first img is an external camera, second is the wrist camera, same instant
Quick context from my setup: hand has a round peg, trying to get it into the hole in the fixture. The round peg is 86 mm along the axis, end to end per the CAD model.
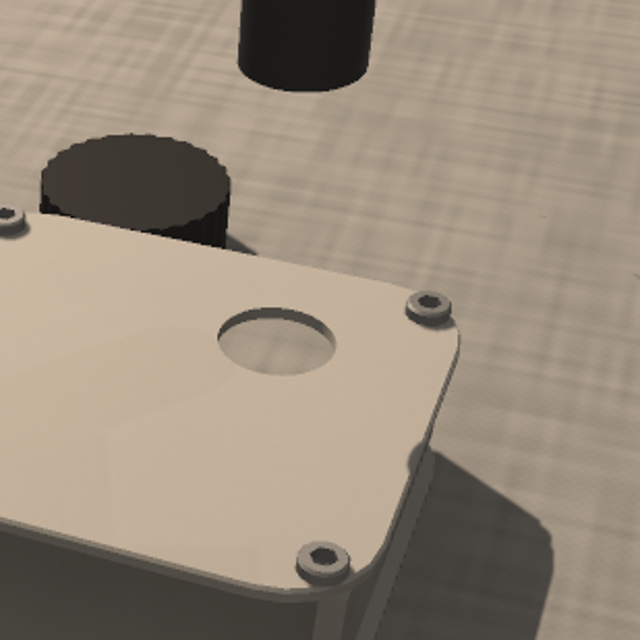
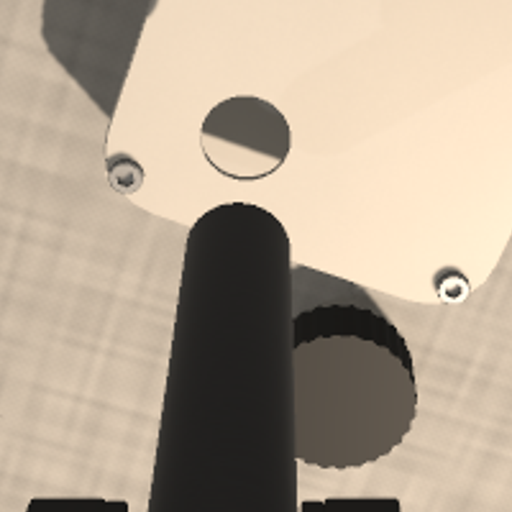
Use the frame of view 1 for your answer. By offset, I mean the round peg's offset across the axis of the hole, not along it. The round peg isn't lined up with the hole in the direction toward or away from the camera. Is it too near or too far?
Too far

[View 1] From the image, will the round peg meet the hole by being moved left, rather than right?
No

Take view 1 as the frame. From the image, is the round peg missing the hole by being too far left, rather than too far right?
Yes
